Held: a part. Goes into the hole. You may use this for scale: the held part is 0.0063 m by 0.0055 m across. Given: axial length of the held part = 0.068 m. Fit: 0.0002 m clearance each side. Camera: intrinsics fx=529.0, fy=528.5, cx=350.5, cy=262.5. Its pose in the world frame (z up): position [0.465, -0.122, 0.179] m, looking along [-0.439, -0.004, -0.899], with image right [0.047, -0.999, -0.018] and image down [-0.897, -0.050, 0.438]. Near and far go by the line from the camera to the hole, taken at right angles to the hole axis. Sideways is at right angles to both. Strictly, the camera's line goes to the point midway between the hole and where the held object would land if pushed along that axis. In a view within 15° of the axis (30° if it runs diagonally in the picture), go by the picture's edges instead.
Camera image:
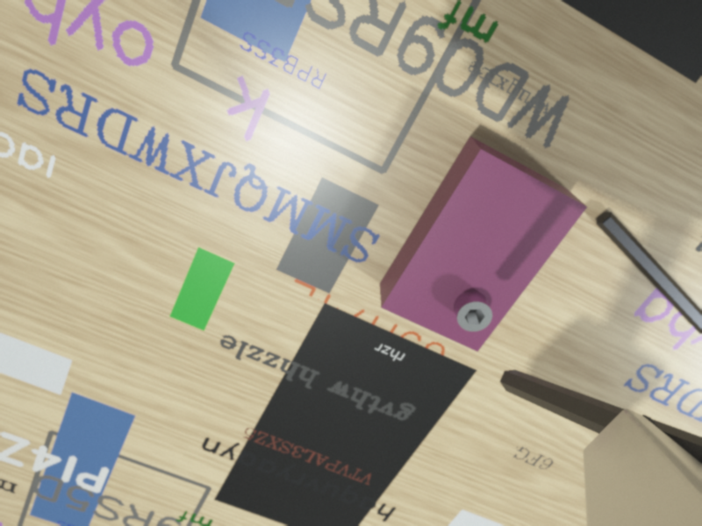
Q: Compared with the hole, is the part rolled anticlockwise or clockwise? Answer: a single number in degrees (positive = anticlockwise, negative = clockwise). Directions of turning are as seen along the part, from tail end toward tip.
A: -1
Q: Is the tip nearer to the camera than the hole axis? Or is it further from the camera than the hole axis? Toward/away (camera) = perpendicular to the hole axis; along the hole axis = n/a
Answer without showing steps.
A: Nearer
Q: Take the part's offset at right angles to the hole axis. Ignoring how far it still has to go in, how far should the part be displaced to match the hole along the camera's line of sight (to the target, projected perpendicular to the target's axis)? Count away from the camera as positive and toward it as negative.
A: +2 mm
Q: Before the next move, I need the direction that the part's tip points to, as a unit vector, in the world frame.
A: [-0.46, 0.18, -0.87]
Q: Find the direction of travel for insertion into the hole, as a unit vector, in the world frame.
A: [0.00, 0.00, -1.00]
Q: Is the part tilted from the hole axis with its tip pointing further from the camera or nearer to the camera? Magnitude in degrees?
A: 21° further
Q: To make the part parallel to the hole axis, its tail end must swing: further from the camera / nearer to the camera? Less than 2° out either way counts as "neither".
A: Further
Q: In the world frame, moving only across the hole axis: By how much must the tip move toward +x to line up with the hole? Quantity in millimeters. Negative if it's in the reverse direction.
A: -4
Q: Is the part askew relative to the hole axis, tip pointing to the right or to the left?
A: Left
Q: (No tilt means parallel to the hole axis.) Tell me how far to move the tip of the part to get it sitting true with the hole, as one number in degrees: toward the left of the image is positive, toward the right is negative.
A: -21°
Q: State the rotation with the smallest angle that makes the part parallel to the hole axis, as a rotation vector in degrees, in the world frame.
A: [-11, -28, 0]
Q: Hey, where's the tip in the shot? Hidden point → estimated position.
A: (509,379)
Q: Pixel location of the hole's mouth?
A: (474,316)
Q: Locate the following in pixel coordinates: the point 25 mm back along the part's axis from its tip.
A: (563,401)
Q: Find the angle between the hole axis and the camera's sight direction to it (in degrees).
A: 34
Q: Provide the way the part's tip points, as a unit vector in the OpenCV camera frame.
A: [-0.18, 0.02, 0.98]
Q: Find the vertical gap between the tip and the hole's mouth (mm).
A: 38
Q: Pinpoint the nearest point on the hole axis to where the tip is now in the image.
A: (501,390)
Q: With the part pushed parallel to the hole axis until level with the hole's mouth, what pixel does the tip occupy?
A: (481,308)
